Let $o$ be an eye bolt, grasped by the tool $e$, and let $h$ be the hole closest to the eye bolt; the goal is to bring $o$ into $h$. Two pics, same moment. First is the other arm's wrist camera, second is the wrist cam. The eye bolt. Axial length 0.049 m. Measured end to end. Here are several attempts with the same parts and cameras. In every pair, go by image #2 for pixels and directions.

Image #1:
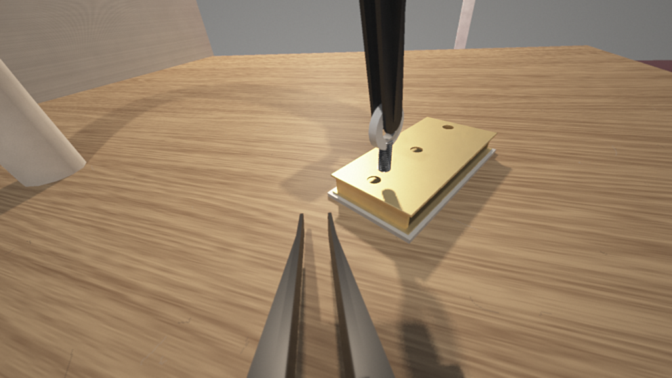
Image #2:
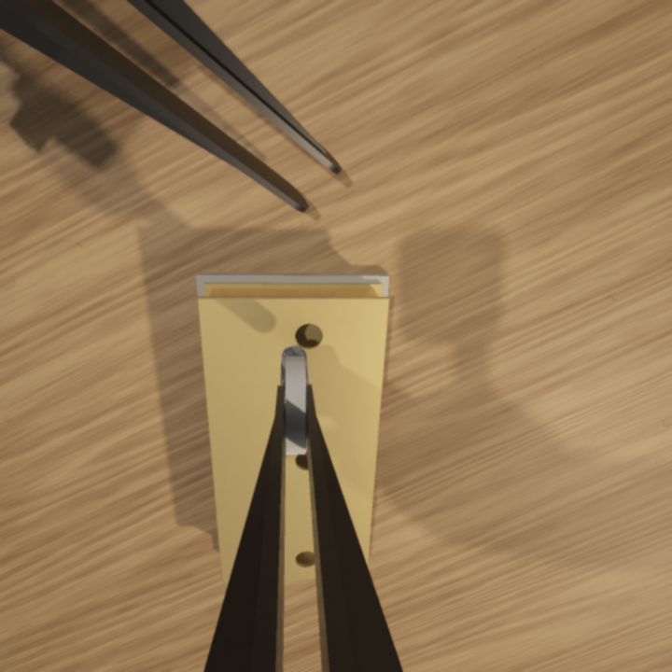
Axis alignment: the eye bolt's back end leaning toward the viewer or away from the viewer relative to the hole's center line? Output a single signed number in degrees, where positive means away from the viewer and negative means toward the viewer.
0
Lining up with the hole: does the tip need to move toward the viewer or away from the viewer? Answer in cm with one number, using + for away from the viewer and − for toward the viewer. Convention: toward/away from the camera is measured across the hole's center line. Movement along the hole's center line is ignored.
-0.34
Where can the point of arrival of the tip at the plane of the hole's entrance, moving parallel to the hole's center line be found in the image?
(293, 345)
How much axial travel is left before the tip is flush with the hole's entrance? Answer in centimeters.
0.99 cm

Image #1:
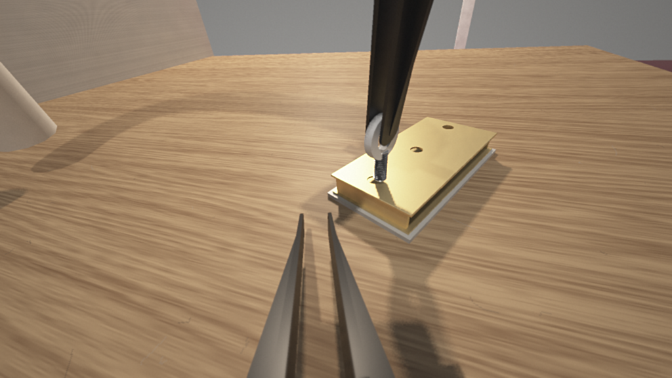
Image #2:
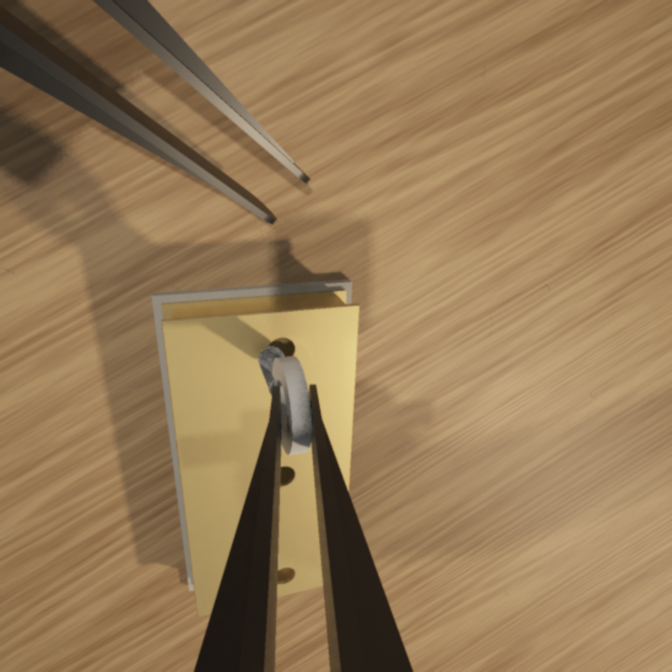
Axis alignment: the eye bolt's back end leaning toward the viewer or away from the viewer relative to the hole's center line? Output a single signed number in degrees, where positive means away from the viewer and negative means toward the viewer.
0
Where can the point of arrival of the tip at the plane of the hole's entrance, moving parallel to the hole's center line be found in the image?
(269, 354)
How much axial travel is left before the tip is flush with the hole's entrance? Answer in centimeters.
0.29 cm

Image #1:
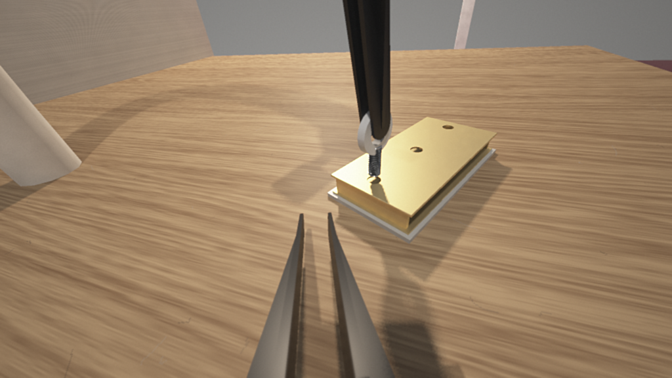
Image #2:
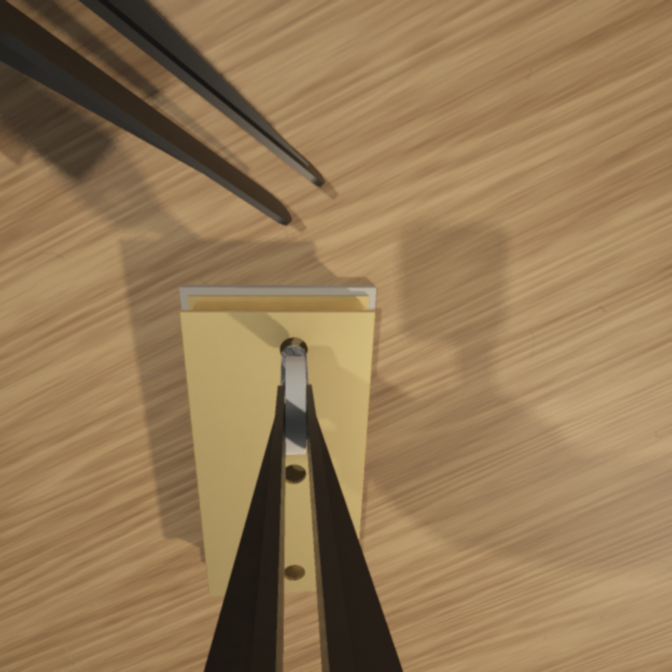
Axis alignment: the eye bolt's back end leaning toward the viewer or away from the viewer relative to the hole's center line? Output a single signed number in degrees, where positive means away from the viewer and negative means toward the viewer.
0
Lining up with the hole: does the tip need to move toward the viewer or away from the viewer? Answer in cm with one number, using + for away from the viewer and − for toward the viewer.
0.00
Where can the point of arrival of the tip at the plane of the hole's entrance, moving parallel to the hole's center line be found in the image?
(293, 349)
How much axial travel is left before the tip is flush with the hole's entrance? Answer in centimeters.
0.55 cm

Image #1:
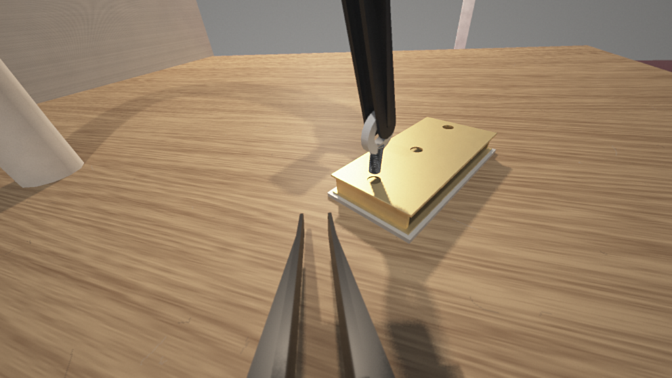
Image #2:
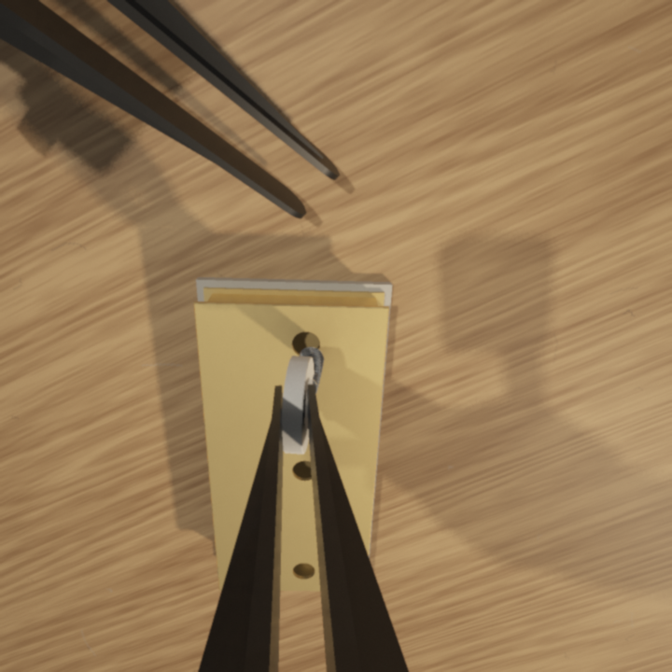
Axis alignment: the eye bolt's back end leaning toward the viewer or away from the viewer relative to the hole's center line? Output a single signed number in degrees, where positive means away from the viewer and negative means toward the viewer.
0
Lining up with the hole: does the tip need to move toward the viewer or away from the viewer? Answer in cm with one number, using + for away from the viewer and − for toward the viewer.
-0.30
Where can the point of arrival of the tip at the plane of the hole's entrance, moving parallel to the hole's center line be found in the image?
(312, 351)
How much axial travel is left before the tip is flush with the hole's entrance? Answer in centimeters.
0.53 cm

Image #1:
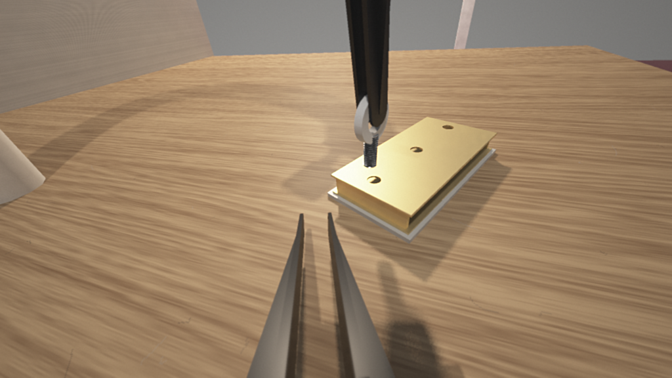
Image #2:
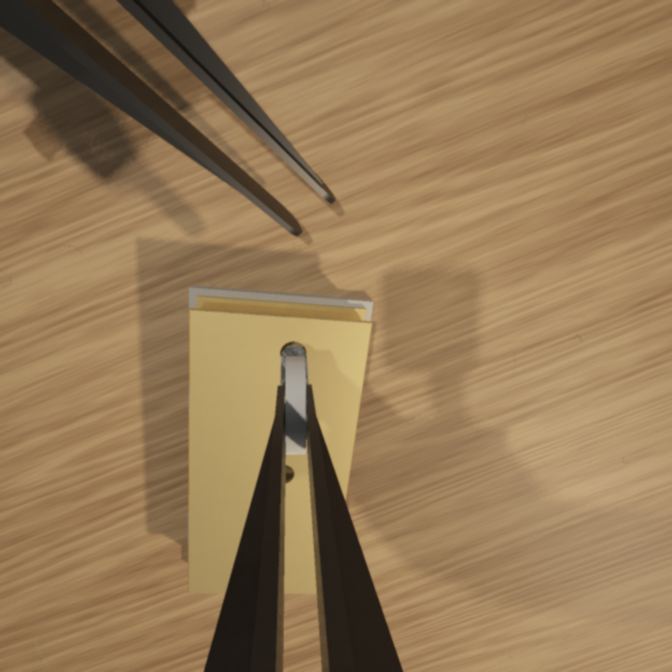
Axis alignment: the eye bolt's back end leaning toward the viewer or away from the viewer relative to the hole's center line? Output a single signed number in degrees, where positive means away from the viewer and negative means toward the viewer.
+2
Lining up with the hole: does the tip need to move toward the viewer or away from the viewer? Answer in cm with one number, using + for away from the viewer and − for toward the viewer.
+0.62
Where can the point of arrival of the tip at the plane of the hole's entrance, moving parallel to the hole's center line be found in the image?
(293, 339)
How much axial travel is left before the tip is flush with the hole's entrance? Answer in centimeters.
1.61 cm
